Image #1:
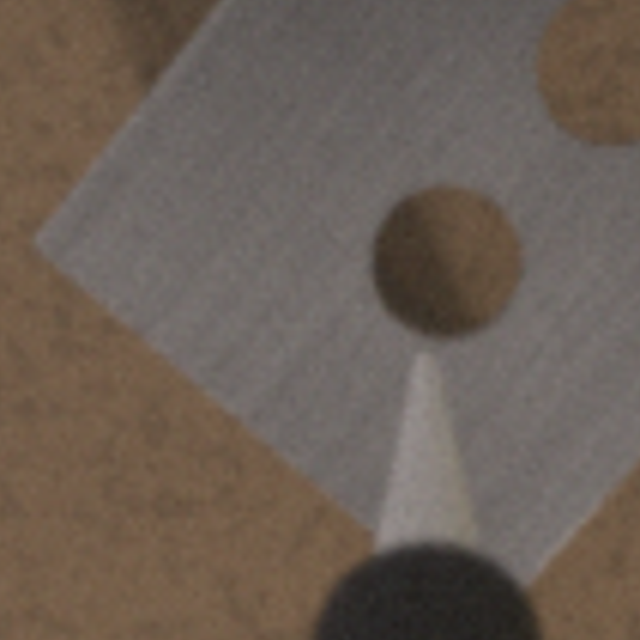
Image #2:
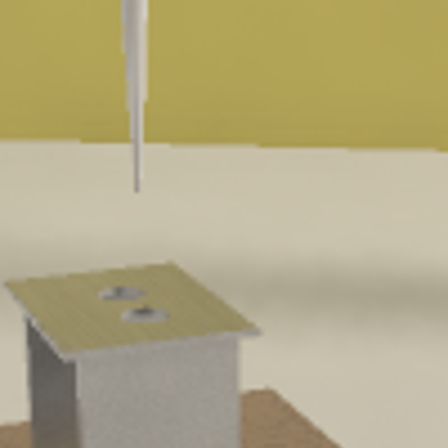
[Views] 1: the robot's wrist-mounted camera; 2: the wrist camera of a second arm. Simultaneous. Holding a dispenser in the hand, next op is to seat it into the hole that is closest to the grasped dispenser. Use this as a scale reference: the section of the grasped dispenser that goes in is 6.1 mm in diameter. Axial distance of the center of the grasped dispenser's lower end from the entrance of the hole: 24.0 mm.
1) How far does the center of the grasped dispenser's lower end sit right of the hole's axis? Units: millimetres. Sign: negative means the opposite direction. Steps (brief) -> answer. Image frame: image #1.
Tip at (426, 363), hole at (446, 263)
Gap along the axis ≈ 24.0 mm
Pushed straight in, it lands at (426, 265)
Its miss has a component of 20.3 px left
Scale that way ≈ 16.05 px/mm
Offset = 20.3 / 16.05 = 1.3 mm
Answer: -1.3
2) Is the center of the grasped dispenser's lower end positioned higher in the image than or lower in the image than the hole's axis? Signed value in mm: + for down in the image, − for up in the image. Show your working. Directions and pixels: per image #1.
Tip at (426, 363), hole at (446, 263)
Gap along the axis ≈ 24.0 mm
Pushed straight in, it lands at (426, 265)
Its miss has a component of 2.2 px down in the image
Scale that way ≈ 16.41 px/mm
Offset = 2.2 / 16.41 = 0.1 mm
Answer: 0.1
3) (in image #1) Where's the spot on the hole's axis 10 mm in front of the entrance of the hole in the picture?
(447, 301)
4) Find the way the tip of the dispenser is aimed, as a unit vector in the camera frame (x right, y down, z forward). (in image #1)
[0.01, -0.47, 0.88]
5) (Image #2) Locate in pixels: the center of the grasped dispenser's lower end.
(138, 192)
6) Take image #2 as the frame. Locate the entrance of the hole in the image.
(144, 315)
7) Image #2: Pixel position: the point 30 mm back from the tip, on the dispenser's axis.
(134, 25)
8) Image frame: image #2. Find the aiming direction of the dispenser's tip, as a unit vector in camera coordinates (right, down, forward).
[0.04, 0.92, 0.38]
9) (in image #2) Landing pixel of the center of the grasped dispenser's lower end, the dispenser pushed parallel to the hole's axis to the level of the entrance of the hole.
(141, 317)
